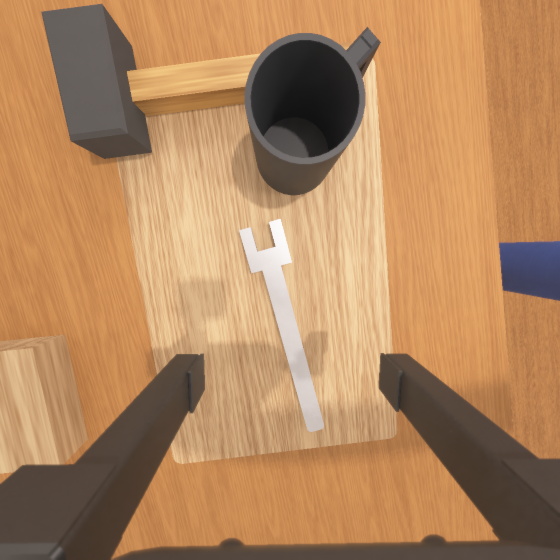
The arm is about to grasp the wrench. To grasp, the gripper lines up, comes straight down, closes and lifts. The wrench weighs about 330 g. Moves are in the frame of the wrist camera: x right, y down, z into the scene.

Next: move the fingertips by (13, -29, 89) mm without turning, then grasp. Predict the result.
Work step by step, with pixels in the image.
Open fingertips: (249, 303) and (354, 303)
Their height above the table: 16 mm
Way in: clear.
Between the pads: nothing. They close 6 mm short of it.
Answer: The fingers miss it, and close on air.

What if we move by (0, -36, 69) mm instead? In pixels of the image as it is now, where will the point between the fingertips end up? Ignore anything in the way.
(288, 297)

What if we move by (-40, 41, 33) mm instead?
(231, 412)

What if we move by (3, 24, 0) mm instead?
(297, 413)

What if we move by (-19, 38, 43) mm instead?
(263, 401)

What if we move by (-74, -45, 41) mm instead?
(186, 286)

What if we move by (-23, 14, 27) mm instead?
(256, 377)

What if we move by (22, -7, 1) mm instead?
(331, 356)

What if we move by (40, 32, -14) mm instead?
(374, 445)
